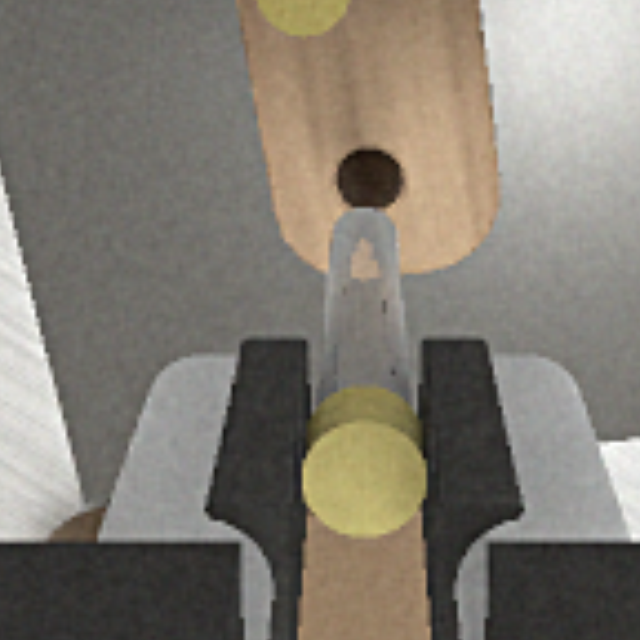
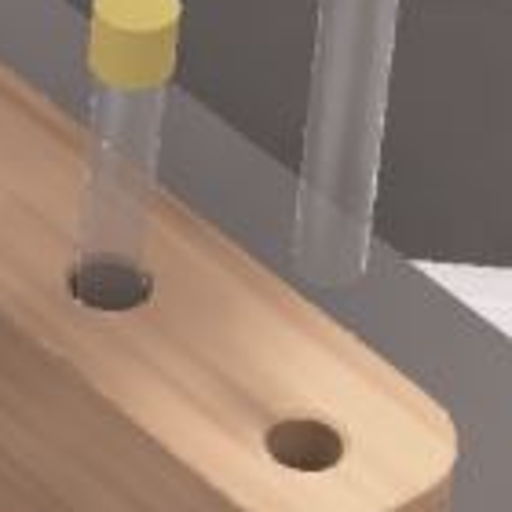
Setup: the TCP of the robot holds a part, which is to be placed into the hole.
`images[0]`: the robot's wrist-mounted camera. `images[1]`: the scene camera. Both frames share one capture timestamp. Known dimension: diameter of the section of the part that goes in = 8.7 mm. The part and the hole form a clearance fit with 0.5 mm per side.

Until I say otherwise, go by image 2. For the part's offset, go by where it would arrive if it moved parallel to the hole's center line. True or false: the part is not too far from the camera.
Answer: False

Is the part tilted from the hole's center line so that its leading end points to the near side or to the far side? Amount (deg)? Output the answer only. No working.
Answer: 5.3° to the near side
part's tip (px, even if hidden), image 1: (364, 238)
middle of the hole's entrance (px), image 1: (369, 181)
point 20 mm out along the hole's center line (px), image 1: (362, 227)
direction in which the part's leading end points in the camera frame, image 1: [0.00, -0.36, 0.93]
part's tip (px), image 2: (328, 267)
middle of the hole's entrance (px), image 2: (305, 439)
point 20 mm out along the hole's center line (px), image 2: (322, 317)
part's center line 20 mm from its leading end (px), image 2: (344, 127)
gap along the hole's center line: 27.1 mm
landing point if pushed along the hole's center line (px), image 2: (304, 434)
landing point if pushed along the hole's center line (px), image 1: (372, 176)

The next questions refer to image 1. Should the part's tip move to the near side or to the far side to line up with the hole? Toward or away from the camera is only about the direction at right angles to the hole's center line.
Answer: far side

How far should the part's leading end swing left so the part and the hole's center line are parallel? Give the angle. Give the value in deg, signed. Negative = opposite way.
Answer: -1.9

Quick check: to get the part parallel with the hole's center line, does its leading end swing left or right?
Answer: right
